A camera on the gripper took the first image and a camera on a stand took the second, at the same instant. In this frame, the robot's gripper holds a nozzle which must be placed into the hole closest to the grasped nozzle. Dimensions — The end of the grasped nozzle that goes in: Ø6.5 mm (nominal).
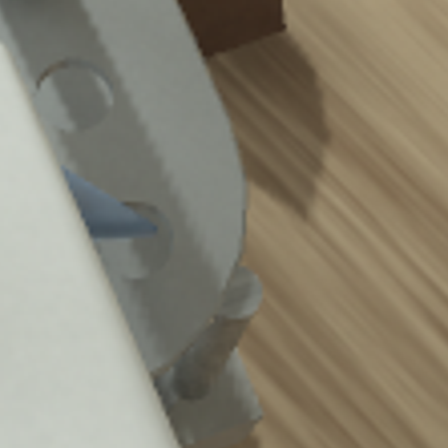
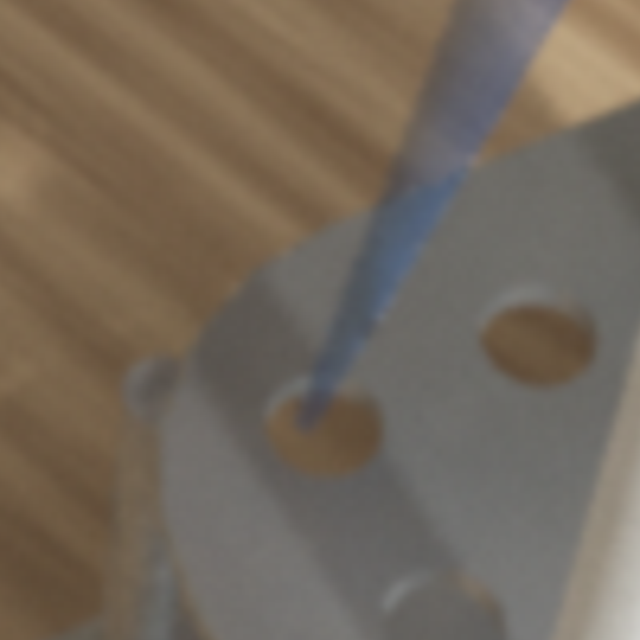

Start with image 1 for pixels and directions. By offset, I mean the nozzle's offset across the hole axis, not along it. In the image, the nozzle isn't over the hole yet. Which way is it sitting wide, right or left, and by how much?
Right, 1 mm
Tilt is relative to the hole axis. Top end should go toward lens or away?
away
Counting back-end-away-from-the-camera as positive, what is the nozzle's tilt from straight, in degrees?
-17 degrees
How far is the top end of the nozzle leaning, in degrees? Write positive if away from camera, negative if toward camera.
-17°
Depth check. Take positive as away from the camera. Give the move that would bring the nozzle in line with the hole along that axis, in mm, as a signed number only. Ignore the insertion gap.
-1
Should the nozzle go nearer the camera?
Yes
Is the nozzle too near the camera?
No
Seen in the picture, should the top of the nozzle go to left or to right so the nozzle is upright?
right
